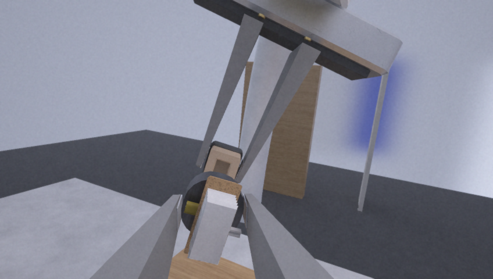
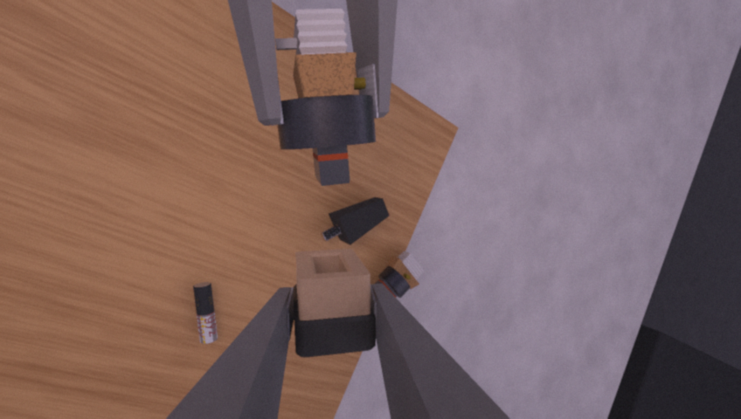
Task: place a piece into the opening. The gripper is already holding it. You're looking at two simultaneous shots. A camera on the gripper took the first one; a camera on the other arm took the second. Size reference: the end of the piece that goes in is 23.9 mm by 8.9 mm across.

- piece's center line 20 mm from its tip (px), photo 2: (325, 118)
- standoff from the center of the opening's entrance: 28 mm
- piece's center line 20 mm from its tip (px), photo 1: (212, 205)
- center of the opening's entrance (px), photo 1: (218, 178)
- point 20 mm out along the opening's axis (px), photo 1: (215, 189)
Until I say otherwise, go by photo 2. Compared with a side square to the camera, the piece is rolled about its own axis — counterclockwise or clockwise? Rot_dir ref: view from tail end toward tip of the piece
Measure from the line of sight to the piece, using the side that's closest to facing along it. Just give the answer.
counterclockwise
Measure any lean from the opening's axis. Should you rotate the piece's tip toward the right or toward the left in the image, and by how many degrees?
Toward the left, 4°
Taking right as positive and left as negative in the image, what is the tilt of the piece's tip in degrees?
4°
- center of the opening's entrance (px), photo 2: (328, 261)
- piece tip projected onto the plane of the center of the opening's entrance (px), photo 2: (333, 262)
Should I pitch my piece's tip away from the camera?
No.
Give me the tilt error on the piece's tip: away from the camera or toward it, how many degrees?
Away from the camera, 4°
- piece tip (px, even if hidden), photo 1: (213, 191)
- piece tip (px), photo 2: (331, 180)
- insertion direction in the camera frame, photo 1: [-0.03, -0.20, 0.98]
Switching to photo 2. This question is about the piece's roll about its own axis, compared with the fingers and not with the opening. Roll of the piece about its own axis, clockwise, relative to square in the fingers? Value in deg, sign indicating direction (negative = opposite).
17
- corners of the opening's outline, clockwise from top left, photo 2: (312, 254), (338, 252), (348, 270), (316, 272)
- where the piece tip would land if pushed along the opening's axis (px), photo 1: (216, 175)
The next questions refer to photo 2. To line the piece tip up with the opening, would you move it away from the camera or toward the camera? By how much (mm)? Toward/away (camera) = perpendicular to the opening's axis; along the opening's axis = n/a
1 mm away
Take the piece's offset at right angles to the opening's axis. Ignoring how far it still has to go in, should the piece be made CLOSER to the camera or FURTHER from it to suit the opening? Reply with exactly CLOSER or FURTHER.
FURTHER
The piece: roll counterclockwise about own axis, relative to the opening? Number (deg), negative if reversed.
0
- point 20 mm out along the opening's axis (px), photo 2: (327, 203)
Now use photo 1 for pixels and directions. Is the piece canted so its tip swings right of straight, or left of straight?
Left
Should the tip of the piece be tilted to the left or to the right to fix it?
The tip should be tilted to the right.
